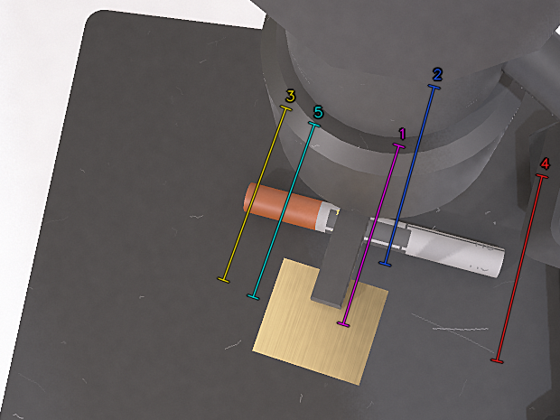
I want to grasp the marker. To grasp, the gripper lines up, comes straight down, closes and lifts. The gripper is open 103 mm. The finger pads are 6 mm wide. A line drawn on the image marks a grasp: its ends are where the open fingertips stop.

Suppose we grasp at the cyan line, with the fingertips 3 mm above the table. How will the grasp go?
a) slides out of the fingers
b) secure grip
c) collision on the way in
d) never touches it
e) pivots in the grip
b
